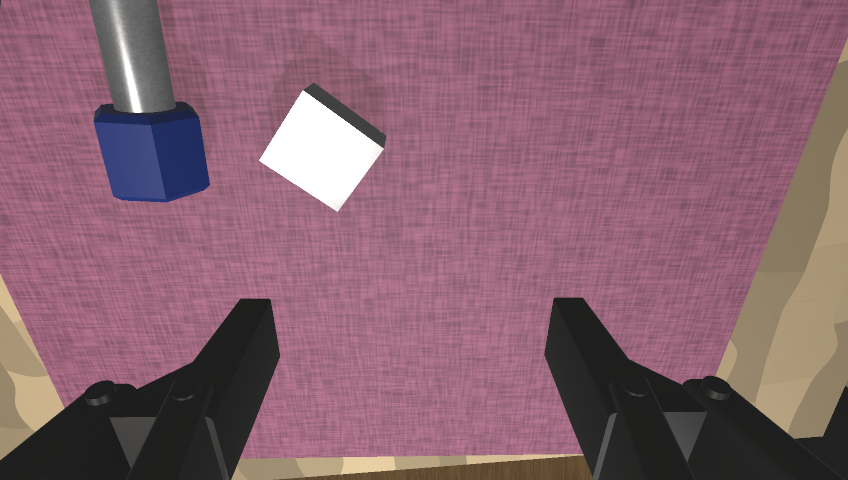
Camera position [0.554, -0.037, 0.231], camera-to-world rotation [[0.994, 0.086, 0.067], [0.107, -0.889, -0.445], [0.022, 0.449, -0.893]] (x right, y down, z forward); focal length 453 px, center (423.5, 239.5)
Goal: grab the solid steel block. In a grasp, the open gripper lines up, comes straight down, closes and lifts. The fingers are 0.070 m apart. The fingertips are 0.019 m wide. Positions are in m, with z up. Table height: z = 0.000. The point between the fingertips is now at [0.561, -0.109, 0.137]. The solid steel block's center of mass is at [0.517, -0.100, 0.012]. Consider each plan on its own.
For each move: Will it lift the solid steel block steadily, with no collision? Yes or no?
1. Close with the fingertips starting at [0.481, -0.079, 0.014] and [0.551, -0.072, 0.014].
No
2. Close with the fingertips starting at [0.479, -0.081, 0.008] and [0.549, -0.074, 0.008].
No
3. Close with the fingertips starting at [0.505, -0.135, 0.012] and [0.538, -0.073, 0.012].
Yes
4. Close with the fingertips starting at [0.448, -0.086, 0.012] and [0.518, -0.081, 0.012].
No
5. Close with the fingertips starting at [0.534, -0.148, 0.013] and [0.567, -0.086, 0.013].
No
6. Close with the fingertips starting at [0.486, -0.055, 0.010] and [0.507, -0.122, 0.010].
No
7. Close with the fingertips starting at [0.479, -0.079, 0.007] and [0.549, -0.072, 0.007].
No
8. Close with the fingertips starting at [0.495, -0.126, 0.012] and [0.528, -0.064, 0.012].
Yes
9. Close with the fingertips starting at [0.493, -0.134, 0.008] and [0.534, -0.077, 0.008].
Yes
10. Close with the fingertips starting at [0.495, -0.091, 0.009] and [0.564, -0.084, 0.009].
No
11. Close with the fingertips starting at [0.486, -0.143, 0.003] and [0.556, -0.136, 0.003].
No
